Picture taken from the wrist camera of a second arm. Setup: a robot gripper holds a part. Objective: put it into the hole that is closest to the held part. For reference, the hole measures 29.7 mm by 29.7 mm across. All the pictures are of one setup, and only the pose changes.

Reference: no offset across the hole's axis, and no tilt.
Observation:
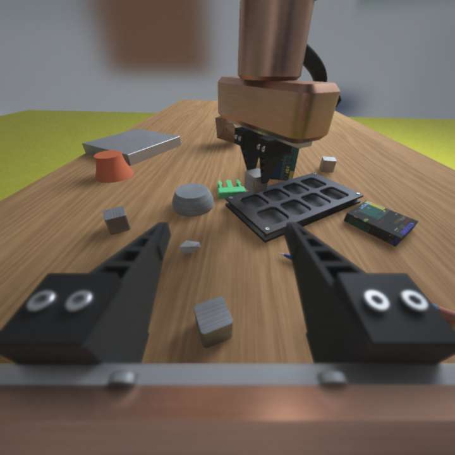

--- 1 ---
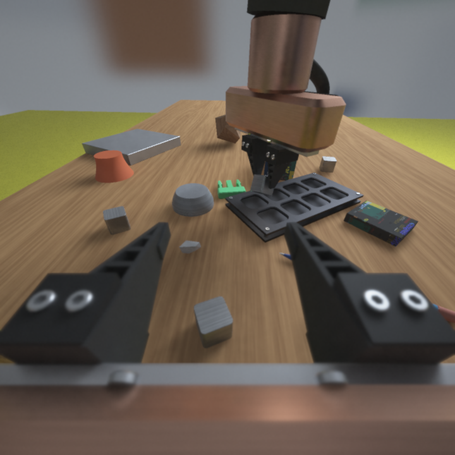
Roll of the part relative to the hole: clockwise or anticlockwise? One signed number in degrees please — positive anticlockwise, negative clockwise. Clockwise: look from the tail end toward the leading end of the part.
2

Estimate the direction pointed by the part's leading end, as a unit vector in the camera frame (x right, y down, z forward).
[-0.24, 0.96, 0.14]

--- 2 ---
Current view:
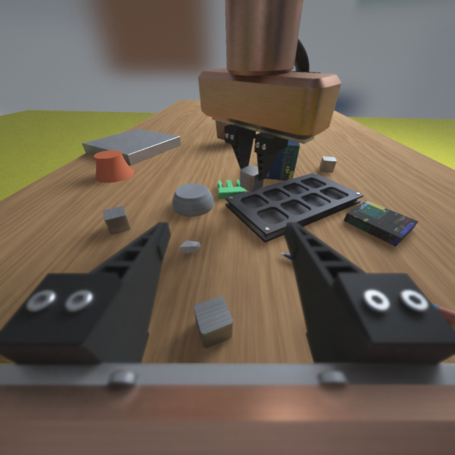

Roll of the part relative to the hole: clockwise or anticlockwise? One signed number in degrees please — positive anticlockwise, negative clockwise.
14

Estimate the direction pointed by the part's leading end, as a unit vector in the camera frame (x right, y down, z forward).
[0.03, 0.75, 0.66]
